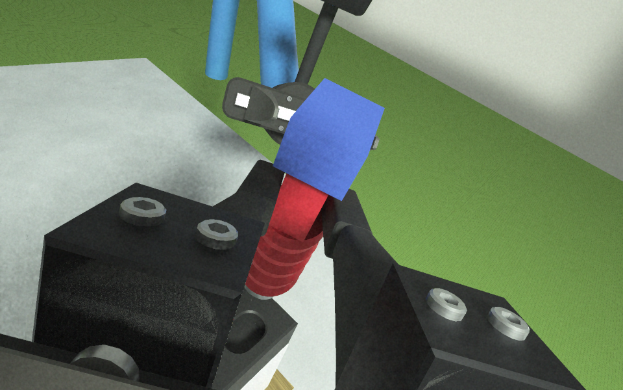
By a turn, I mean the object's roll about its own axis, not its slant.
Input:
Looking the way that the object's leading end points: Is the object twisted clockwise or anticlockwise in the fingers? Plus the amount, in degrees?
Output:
clockwise, 10 deg
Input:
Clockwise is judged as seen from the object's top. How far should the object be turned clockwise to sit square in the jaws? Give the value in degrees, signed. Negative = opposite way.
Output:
-10
